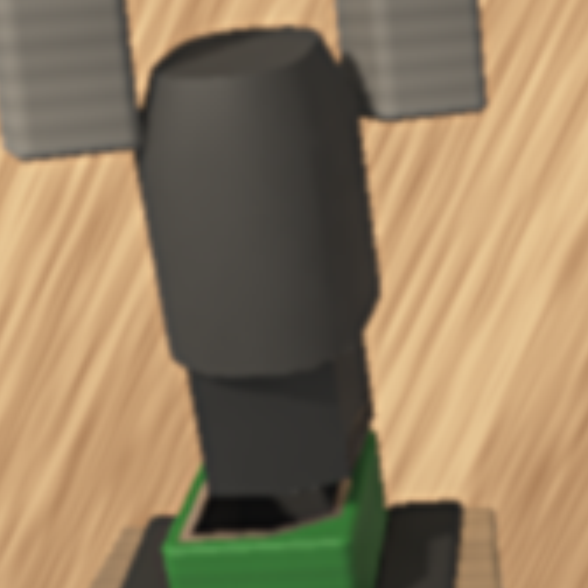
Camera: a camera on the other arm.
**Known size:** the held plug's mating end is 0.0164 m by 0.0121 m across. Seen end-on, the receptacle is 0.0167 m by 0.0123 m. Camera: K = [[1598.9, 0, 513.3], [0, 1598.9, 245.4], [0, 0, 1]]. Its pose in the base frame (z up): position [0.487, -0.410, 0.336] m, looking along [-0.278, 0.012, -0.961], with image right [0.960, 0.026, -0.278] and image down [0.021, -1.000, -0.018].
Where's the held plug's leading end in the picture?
x=298, y=449
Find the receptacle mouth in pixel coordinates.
x=275, y=483
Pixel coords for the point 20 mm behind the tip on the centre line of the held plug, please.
x=267, y=244
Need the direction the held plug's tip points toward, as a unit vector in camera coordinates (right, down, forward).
[0.09, 0.93, 0.37]
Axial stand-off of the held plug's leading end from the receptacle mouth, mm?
3.4 mm
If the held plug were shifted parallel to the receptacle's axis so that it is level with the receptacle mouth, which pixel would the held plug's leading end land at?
x=303, y=482
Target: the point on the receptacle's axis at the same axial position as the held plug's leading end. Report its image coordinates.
x=270, y=451
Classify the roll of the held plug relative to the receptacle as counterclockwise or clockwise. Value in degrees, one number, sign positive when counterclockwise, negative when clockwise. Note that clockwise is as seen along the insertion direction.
-4.5
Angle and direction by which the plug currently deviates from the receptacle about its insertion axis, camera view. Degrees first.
4.5° clockwise
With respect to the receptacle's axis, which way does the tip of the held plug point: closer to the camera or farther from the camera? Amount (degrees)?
0.0°
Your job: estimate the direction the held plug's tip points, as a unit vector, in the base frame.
[0.00, -0.92, -0.39]
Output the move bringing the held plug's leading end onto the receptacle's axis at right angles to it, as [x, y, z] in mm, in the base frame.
[-2.5, -0.2, 0.5]
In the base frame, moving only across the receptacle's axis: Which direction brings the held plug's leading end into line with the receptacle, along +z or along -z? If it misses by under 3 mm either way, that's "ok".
ok
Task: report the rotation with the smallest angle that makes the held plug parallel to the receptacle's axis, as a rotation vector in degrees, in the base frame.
[0, 0, 0]
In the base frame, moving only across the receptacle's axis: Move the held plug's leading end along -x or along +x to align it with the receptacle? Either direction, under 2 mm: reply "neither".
-x
